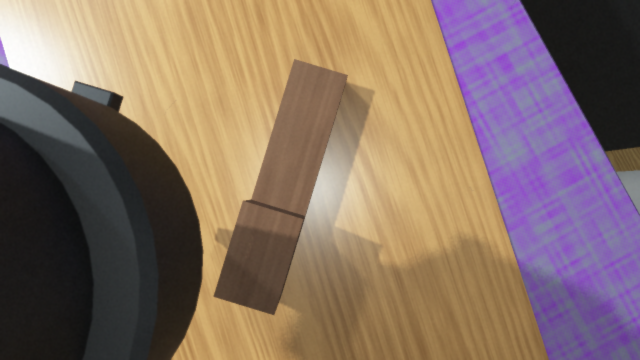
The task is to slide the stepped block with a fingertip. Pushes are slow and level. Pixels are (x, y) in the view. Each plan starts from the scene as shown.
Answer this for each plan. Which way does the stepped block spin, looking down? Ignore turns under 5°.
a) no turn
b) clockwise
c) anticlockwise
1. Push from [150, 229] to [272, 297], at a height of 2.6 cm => c
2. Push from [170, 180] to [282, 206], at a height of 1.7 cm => a
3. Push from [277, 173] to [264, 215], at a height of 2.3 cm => a
